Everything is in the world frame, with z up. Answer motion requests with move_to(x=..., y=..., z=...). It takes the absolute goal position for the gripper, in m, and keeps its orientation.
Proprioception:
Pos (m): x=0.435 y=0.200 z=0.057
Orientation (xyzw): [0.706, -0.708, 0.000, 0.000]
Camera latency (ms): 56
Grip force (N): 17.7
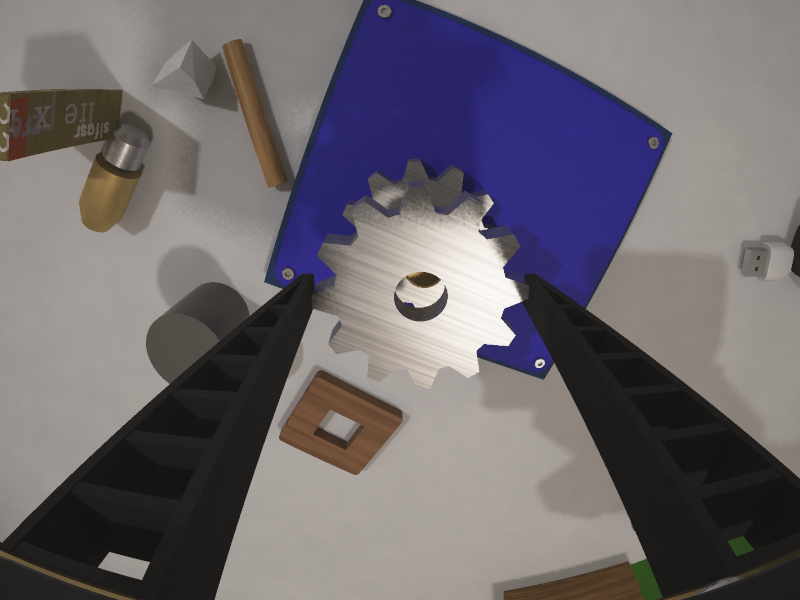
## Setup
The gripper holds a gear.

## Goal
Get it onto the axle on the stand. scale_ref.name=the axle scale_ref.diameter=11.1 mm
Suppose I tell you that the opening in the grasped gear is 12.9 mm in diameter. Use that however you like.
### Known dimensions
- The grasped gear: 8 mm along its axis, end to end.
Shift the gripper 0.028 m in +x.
move_to(x=0.463, y=0.200, z=0.057)
